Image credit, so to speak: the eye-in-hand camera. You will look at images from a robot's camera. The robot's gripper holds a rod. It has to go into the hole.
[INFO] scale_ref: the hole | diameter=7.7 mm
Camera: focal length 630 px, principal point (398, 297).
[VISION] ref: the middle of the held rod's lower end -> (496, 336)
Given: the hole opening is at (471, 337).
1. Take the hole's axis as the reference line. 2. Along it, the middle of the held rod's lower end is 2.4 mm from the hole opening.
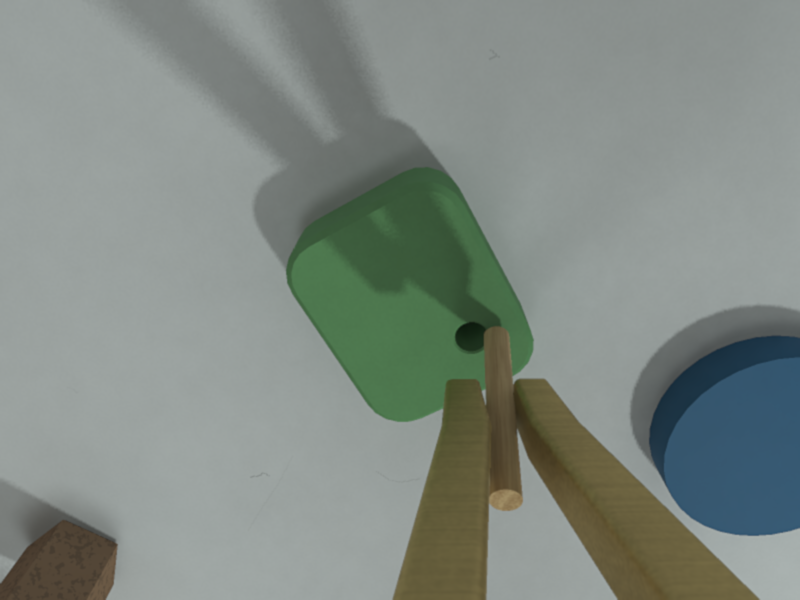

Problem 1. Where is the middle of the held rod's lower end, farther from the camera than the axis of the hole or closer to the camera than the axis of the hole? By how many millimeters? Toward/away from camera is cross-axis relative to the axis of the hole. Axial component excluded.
Closer, 0.3 mm
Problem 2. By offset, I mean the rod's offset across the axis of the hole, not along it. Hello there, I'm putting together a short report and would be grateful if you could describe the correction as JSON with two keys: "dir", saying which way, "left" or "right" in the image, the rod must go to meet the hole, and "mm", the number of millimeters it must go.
{"dir": "left", "mm": 5.6}
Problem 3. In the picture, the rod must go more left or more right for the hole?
More left
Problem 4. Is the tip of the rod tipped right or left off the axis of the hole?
Right
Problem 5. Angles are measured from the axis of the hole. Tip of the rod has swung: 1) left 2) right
2
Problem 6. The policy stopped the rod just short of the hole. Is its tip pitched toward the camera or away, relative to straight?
Its tip is pitched toward the camera.
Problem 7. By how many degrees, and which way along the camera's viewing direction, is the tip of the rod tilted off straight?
10° toward the camera
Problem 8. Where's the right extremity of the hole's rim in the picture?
(487, 334)
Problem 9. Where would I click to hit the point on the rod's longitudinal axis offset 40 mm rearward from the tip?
(504, 478)
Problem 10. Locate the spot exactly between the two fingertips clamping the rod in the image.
(495, 399)
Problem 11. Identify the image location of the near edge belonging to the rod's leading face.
(494, 326)
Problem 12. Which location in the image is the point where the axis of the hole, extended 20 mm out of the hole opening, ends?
(479, 383)
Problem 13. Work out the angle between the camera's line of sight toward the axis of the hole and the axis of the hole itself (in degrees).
28°
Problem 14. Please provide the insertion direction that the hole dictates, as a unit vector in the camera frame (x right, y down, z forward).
[0.02, -0.41, 0.91]
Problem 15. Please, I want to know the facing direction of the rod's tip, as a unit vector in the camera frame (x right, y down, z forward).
[0.09, -0.57, 0.82]
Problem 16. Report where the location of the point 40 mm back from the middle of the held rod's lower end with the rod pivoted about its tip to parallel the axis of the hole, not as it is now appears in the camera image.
(525, 445)
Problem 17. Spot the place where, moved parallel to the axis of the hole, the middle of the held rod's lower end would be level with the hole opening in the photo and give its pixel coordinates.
(495, 331)
